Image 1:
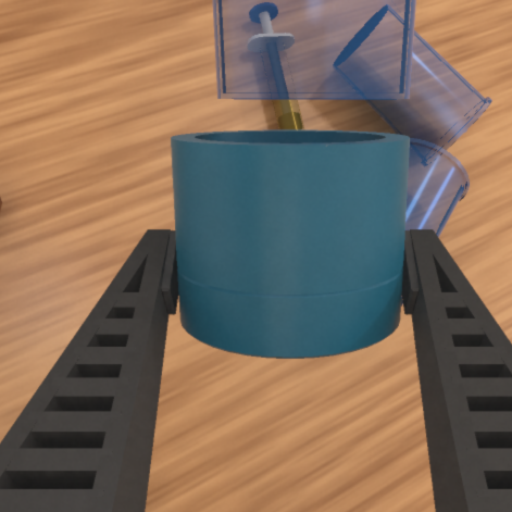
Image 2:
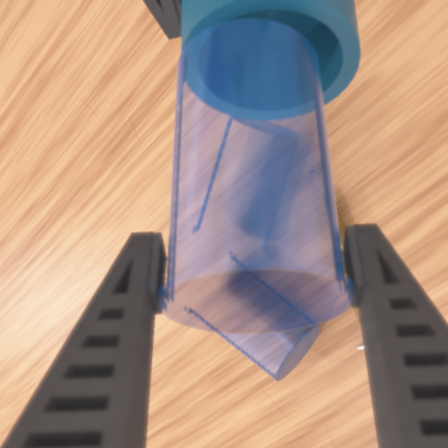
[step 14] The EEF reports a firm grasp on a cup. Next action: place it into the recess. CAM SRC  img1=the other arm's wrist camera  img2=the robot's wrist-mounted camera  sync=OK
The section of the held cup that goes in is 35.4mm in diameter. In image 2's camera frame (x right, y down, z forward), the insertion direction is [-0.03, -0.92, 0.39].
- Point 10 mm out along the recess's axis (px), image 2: (272, 96)
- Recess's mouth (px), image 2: (270, 65)
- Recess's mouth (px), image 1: (290, 136)
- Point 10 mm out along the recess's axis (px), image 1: (290, 84)
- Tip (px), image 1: (312, 98)

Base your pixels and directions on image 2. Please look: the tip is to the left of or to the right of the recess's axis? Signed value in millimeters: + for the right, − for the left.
-5.9

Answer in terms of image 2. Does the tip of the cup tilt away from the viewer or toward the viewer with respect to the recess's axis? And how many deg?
0 degrees
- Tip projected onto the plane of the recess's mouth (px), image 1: (312, 138)
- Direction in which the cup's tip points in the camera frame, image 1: [0.00, 0.96, 0.28]
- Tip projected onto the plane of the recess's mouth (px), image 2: (247, 50)
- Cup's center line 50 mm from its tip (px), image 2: (254, 254)

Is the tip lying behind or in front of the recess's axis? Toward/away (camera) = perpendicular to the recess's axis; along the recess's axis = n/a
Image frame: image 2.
In front
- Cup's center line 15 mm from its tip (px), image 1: (313, 12)
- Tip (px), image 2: (248, 72)
